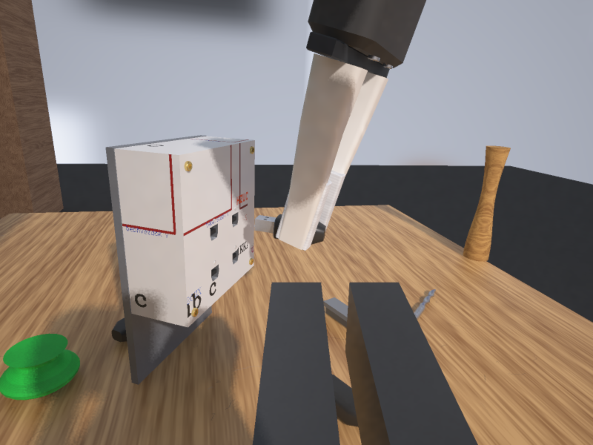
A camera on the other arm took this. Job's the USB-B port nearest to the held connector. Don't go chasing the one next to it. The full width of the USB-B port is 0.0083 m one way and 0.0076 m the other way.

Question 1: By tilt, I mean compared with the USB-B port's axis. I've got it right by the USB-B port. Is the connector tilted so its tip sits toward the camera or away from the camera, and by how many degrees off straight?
Tip toward the camera, 7°
